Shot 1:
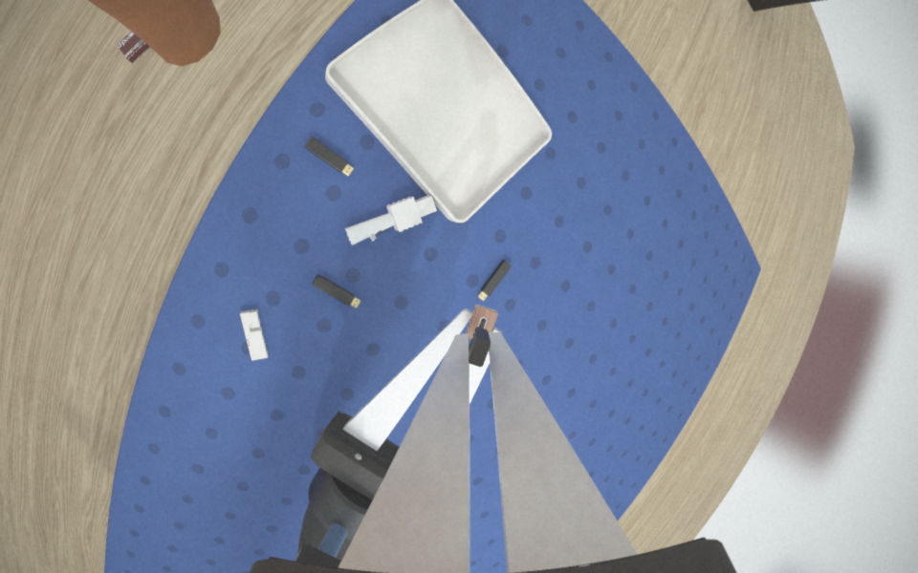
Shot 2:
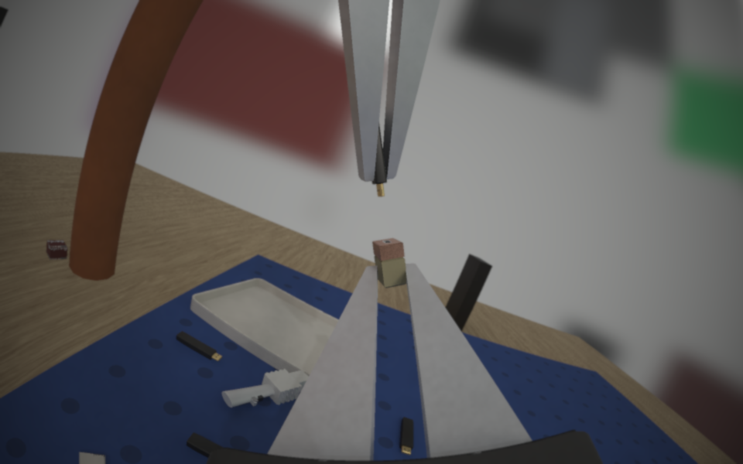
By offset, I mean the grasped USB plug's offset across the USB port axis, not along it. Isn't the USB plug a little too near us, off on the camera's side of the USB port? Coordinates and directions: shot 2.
Yes
